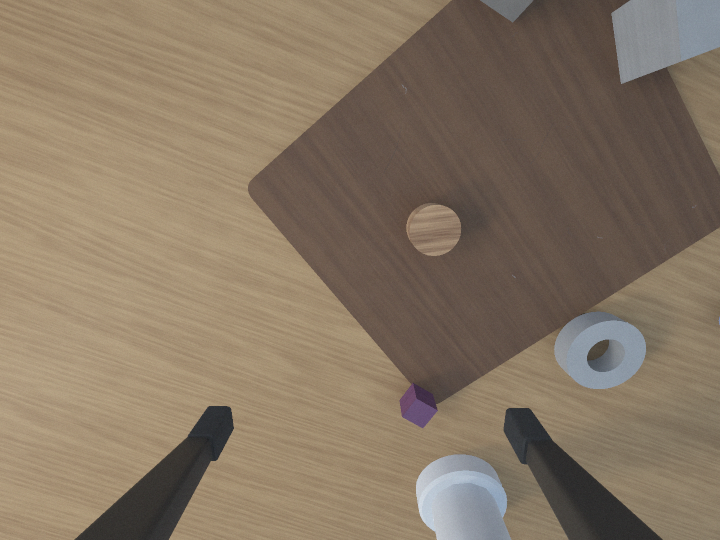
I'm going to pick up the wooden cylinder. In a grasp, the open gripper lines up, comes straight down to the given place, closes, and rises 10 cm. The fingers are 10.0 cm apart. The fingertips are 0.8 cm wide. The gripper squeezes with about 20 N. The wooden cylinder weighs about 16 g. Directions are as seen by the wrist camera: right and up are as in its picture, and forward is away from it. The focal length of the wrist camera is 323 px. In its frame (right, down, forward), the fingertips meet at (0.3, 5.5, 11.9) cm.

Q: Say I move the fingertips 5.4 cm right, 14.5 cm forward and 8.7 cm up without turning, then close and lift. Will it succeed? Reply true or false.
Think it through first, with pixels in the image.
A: Open fingertips: (368, 231) and (491, 230)
Their height above the table: 0.9 cm
Way in: clear.
The fingers overlap it by 1.3 cm from their tips.
Width at the pads: 3.9 cm
Once gripped, the pads press on it head-on.
Weight: about 16 g
Center of mass: (432, 228), 0.2 cm horizontally from the middle of where it's gripped
The pads can hold that.
Answer: true

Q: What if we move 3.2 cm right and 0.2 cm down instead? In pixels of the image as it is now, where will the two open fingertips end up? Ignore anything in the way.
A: (318, 424) and (591, 426)

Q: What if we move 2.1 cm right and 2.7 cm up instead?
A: (289, 344) and (561, 344)

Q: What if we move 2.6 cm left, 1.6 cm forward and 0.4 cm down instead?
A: (187, 409) and (425, 411)

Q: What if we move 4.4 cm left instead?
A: (116, 417) and (385, 419)

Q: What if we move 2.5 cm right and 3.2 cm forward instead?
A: (311, 387) and (526, 388)

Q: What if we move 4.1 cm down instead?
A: (233, 527) and (503, 531)

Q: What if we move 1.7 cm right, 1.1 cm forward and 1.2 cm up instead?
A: (286, 375) and (535, 376)

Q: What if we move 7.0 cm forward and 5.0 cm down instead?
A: (279, 448) and (450, 450)
